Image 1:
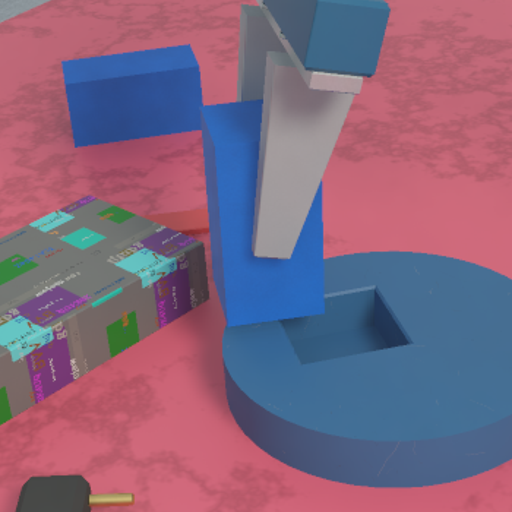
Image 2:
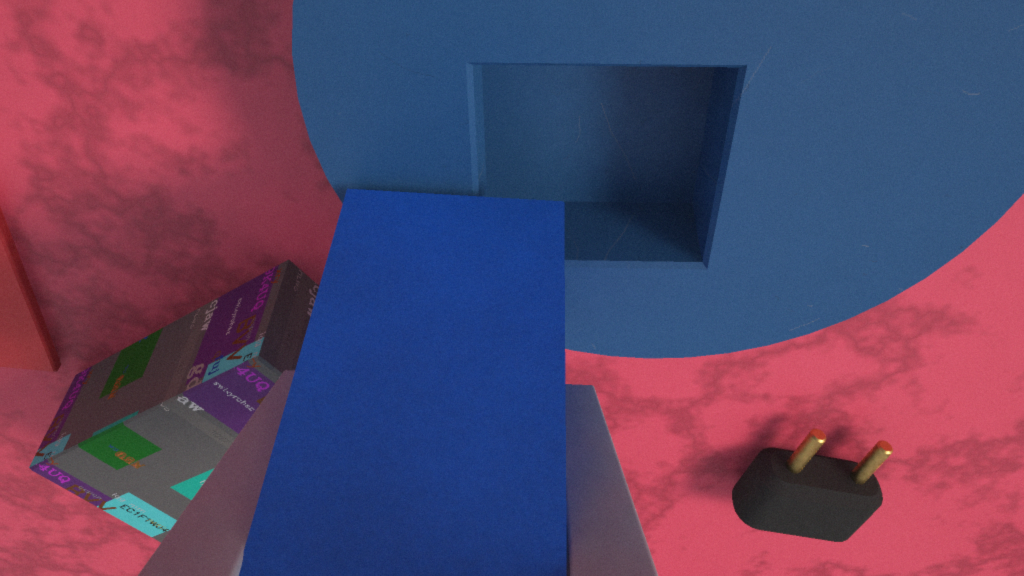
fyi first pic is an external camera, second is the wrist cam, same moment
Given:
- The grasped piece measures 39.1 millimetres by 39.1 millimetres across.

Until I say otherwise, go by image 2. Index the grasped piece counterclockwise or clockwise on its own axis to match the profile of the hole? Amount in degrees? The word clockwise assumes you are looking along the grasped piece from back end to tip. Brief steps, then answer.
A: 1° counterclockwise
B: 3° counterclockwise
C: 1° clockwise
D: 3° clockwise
Across its tip, its midline runs from [355, 268] to [555, 280]
Matched to the hole, that would run from [356, 272] to [556, 276]
So it's rolled about 3° clockwise
So: B
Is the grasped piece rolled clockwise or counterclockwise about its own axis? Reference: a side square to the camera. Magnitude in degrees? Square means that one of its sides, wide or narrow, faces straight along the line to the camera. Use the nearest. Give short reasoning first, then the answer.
Across its tip, its midline runs from [355, 268] to [555, 280]
Square to the camera, that would run from [355, 261] to [554, 286]
So it's rolled about 5° counterclockwise
So: Counterclockwise, 5°
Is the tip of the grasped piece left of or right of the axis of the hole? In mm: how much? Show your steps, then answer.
Tip at [455, 274], hole at [598, 175]
Gap along the axis ≈ 2.1 mm
Pushed straight in, it lands at [456, 267]
Its miss has a component of 137.4 px left
Scale that way ≈ 5.34 px/mm
Offset = 137.4 / 5.34 = 25.7 mm
So: Left, 25.7 mm
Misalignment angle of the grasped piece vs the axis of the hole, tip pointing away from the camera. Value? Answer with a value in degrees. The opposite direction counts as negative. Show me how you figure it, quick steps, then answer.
If it were straight, the grasped piece would be seen about 44° from end-on
It's seen about 43° from end-on
Its back end leans 44 - 43 = 1° towards the camera, so its tip points away from the camera
So: +1
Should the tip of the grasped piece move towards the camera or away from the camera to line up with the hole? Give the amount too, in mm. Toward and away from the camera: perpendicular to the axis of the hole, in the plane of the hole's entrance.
Towards, 23.7 mm
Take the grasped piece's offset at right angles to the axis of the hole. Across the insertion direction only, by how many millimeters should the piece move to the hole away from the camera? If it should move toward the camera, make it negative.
-23.7 mm
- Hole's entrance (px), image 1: [339, 323]
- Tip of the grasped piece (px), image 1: [267, 295]
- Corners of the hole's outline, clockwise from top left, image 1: [273, 305], [374, 286], [410, 342], [301, 363]
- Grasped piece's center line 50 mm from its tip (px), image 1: [261, 185]
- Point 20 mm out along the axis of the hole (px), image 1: [338, 279]
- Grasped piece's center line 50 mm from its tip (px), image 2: [428, 495]
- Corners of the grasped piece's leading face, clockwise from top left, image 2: [347, 188], [564, 201], [548, 347], [362, 337]
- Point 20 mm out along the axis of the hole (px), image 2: [602, 251]
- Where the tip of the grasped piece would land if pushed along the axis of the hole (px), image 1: [267, 299]
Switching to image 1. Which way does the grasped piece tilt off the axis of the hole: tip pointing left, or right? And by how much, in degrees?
Left, 1°
